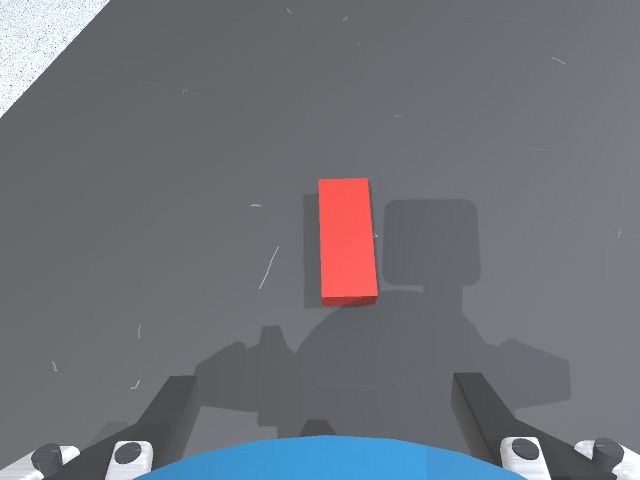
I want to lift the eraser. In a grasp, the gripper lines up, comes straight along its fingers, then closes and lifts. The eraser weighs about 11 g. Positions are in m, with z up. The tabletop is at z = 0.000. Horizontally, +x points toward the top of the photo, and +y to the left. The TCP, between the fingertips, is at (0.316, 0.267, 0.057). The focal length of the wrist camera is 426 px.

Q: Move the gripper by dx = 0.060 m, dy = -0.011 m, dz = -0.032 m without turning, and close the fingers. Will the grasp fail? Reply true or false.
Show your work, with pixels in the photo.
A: Open fingertips: (272, 232) and (438, 229)
Their height above the table: 0.025 m
Way in: clear.
Between the pads: nothing. They close 0.014 m to the side of it.
Answer: true

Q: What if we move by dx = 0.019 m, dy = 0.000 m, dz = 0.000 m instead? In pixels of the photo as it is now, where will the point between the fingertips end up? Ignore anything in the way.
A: (324, 316)

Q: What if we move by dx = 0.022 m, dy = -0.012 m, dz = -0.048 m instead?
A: (358, 340)

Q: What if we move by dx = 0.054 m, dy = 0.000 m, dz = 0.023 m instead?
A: (323, 151)
